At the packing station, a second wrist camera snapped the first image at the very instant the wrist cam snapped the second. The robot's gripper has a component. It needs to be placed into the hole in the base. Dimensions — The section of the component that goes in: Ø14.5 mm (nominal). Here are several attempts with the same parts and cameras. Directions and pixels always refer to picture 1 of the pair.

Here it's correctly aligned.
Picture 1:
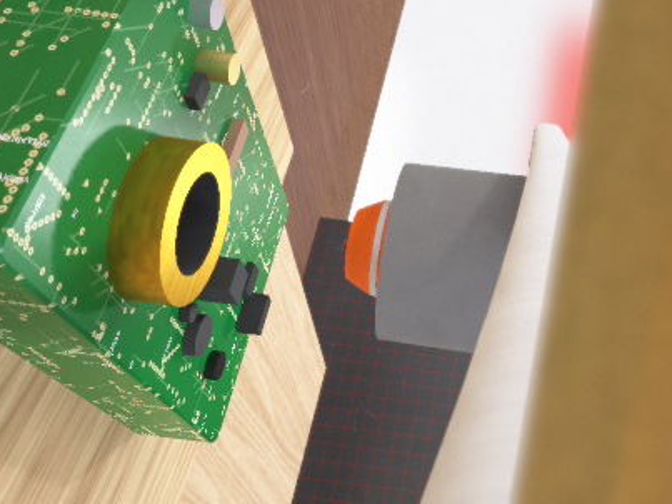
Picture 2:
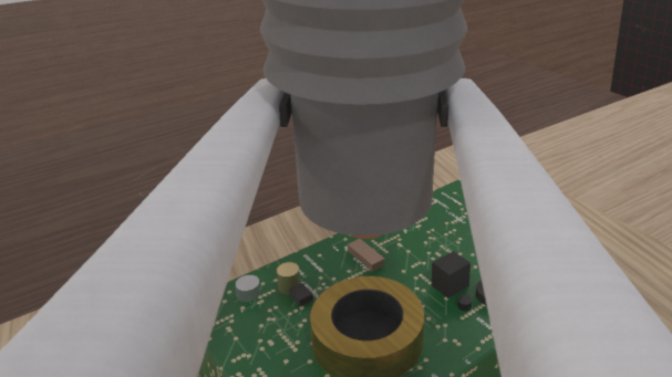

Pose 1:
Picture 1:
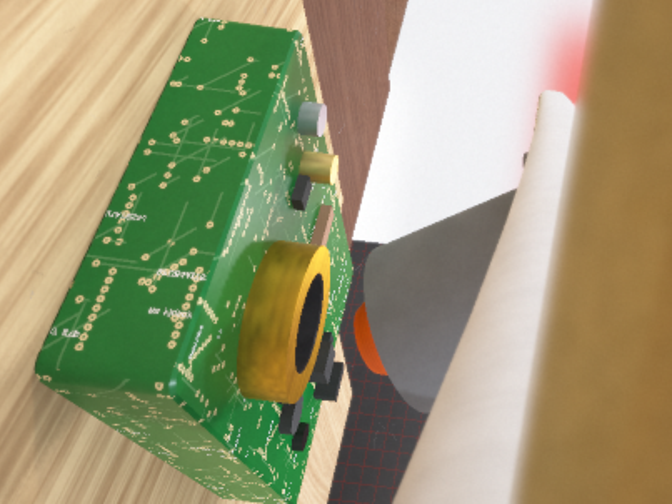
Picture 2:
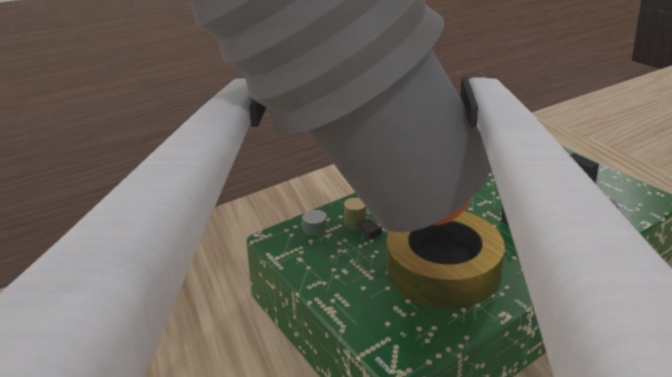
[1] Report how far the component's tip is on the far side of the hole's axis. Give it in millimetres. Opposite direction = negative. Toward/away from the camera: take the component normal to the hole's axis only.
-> -2.3

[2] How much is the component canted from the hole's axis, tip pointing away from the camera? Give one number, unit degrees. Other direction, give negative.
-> 19
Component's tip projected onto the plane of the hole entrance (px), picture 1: (305, 331)

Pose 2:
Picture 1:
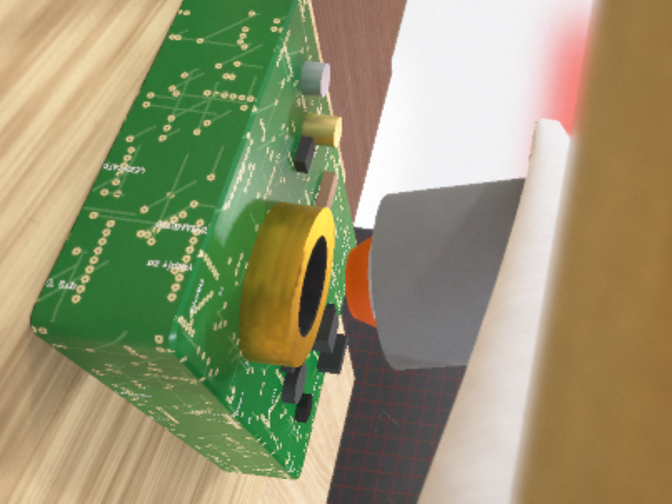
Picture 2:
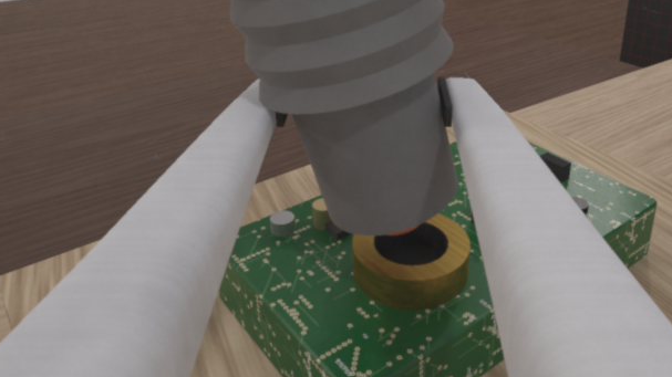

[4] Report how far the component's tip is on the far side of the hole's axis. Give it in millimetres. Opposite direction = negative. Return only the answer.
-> -2.7

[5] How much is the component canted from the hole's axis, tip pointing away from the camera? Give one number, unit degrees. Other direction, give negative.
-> 8
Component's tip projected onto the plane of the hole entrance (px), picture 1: (311, 277)

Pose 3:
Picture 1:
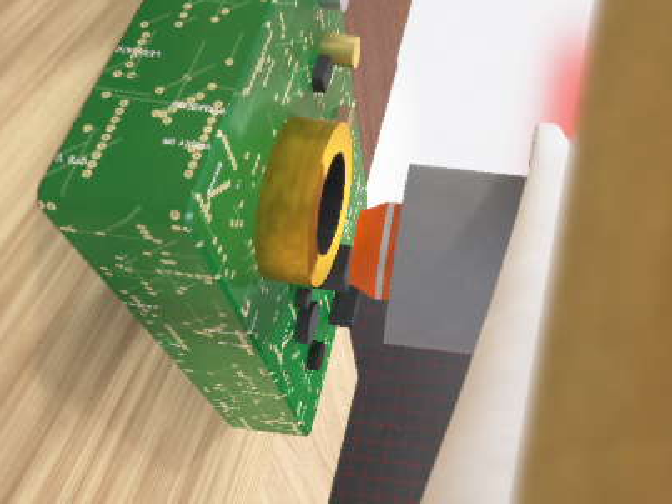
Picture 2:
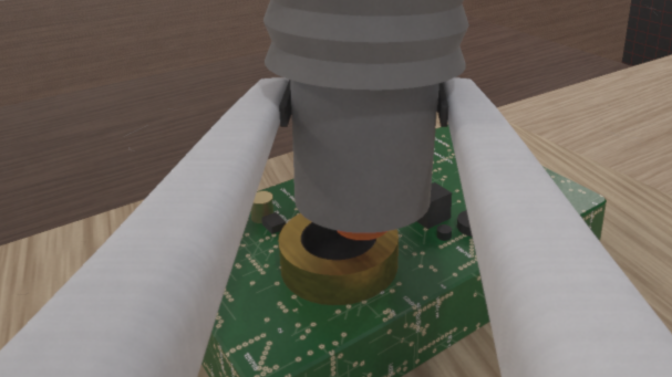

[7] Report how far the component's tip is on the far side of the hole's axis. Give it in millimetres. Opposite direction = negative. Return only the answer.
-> -0.5

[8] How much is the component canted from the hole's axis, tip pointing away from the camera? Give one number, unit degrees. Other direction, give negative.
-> -5
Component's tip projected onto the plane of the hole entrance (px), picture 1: (324, 242)

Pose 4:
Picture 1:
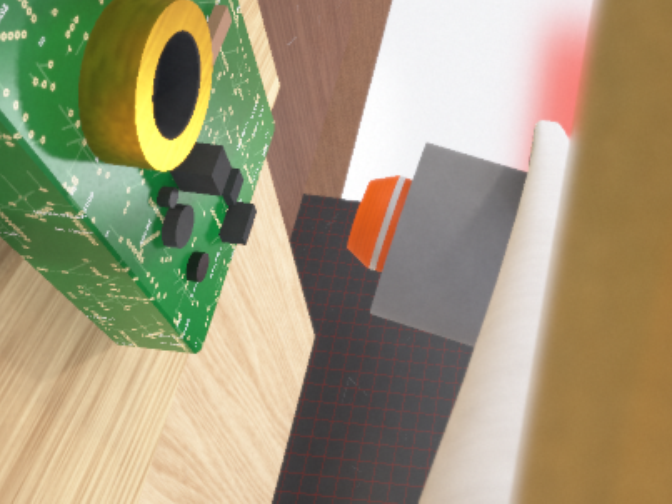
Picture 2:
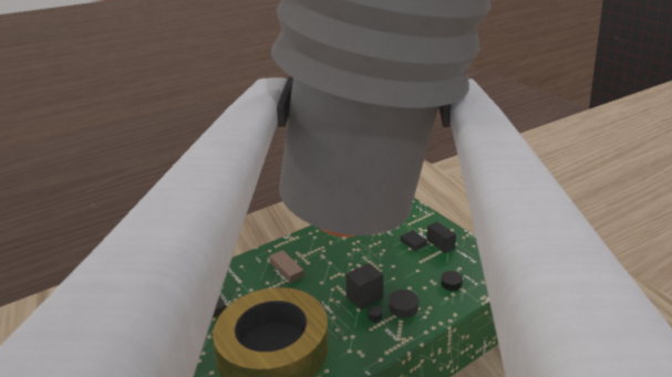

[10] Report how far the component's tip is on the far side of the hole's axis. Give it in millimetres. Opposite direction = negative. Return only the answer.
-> 5.2

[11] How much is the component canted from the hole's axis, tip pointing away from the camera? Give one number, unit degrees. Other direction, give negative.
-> -4
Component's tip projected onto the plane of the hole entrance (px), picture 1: (175, 190)

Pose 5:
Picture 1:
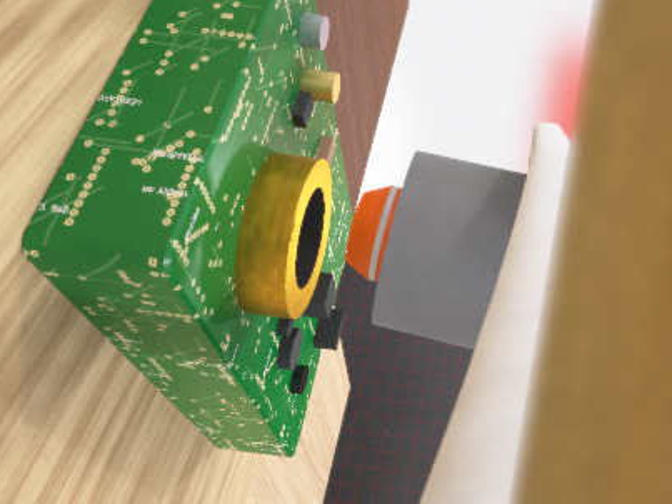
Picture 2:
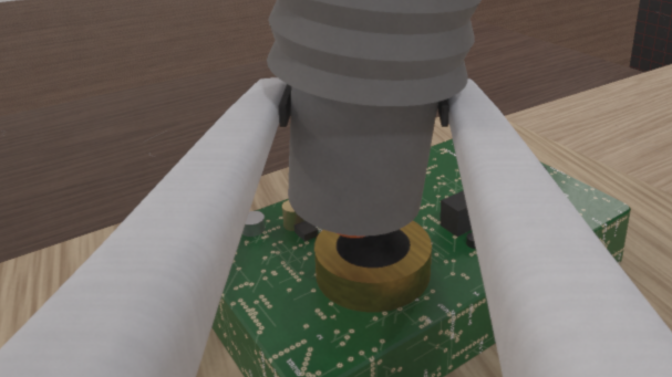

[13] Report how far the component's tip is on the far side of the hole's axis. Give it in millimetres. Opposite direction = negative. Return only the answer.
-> -4.2

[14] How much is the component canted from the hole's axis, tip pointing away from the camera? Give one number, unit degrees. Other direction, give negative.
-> -3
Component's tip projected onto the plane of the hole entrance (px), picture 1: (307, 219)
